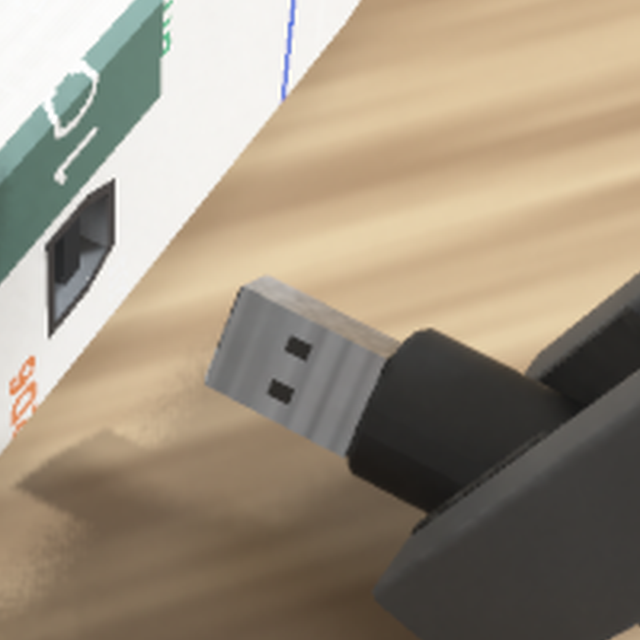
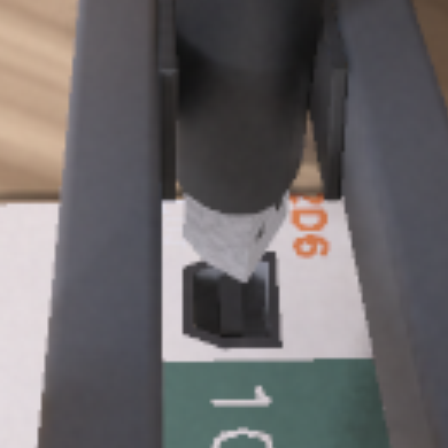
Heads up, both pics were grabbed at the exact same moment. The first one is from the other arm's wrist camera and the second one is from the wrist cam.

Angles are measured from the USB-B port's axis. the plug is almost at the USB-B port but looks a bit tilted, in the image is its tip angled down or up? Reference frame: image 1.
its tip is angled up.
